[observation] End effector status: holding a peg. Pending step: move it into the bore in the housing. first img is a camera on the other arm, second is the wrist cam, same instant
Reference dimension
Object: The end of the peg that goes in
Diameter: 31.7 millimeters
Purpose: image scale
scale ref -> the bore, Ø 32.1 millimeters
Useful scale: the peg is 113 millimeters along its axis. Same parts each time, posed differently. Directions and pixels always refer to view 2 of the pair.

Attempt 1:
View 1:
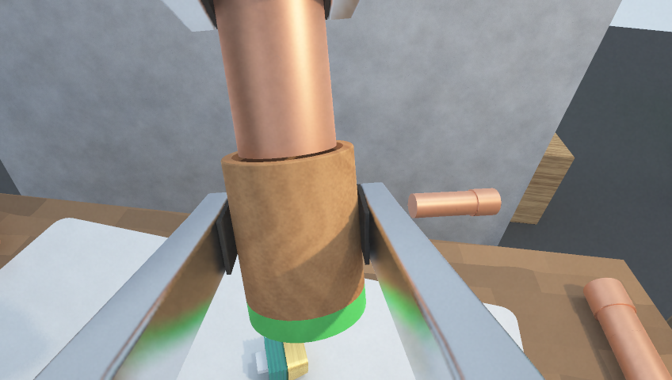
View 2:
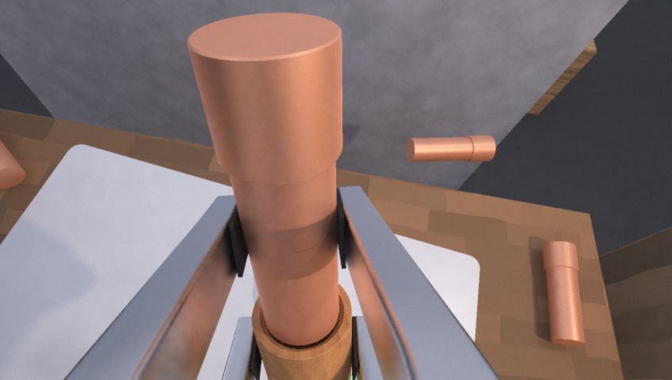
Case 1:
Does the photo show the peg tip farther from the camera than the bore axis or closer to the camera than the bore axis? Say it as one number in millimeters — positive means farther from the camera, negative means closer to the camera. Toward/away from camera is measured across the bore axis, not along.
0
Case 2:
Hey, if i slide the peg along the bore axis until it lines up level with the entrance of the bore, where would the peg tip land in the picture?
(302, 310)
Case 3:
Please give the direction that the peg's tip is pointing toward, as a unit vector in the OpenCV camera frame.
[0.02, 0.77, 0.63]

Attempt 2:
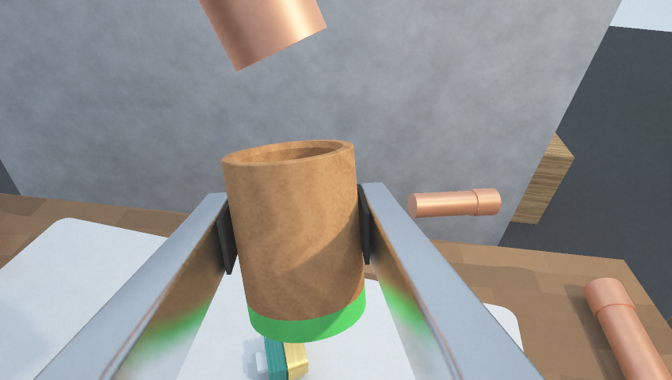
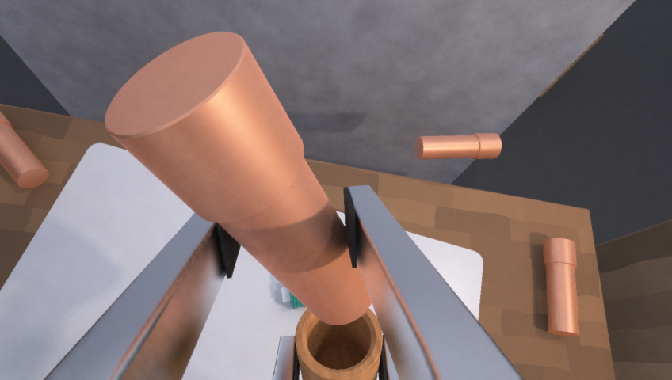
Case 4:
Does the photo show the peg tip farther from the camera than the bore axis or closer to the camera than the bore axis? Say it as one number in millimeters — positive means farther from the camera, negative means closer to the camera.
6
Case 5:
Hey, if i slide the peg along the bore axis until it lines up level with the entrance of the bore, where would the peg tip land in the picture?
(341, 323)
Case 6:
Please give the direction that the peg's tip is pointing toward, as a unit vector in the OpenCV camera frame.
[0.34, 0.59, 0.73]

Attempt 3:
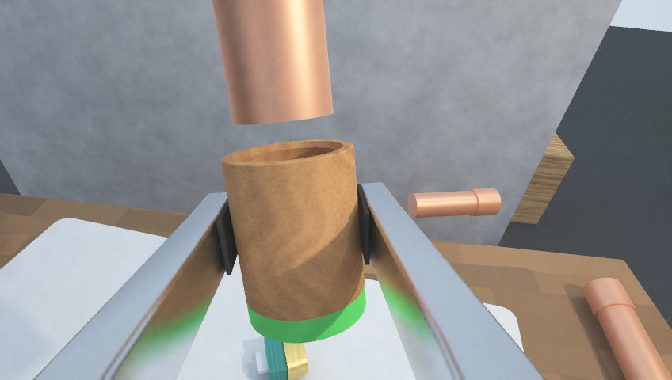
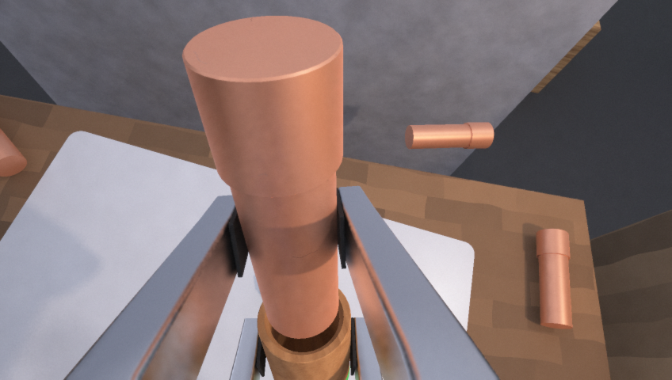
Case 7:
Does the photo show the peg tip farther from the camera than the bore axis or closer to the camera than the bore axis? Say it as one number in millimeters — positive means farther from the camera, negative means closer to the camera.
0
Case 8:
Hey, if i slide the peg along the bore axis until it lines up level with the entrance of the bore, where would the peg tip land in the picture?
(304, 315)
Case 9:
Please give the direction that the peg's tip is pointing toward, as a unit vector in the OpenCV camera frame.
[0.02, 0.72, 0.69]
